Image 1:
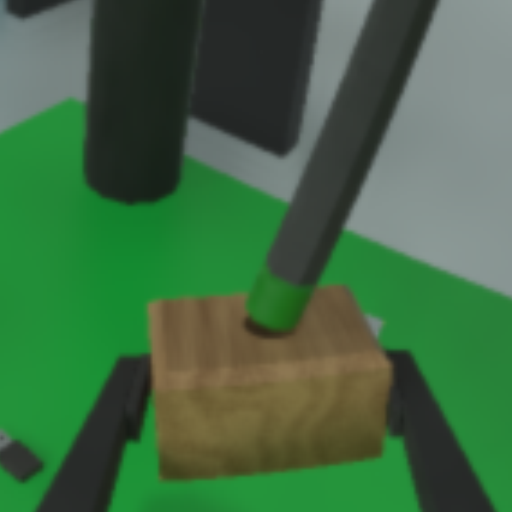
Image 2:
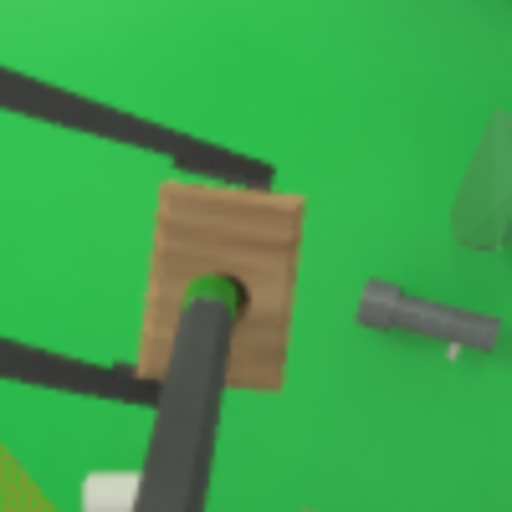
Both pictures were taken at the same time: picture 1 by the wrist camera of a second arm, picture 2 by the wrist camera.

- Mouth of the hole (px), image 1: (272, 323)
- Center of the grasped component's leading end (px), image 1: (269, 317)
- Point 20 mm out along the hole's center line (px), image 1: (273, 230)
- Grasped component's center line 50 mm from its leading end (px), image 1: (377, 71)
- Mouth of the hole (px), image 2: (223, 300)
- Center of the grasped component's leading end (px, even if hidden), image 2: (211, 295)
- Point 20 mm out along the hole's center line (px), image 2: (223, 312)
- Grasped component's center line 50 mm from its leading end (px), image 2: (184, 431)
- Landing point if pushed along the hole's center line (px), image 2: (211, 294)
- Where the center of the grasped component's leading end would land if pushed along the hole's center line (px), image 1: (269, 330)
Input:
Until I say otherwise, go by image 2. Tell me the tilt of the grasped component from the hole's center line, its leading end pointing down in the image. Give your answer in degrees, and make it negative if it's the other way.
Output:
-20.8
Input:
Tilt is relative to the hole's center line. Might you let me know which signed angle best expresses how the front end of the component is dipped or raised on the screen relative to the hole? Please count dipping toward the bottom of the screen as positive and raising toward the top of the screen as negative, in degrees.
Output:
-20.8°
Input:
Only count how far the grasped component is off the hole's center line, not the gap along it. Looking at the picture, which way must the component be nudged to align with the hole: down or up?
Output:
Down
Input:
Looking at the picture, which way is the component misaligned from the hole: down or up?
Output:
Up
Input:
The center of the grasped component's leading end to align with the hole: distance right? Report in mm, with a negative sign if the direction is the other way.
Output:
2.4
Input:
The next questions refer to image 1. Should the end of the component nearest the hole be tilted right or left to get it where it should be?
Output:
right
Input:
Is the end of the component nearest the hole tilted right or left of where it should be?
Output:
left
